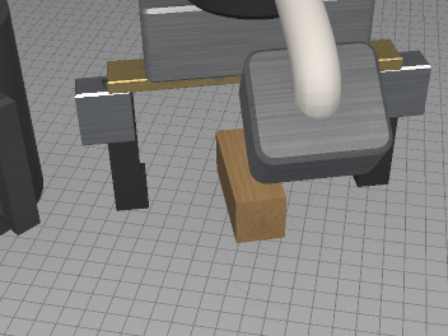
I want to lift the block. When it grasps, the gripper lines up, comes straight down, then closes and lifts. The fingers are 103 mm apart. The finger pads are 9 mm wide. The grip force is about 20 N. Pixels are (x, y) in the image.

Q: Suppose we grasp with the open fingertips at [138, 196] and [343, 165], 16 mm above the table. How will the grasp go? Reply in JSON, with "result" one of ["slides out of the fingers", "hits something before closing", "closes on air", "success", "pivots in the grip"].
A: {"result": "success"}
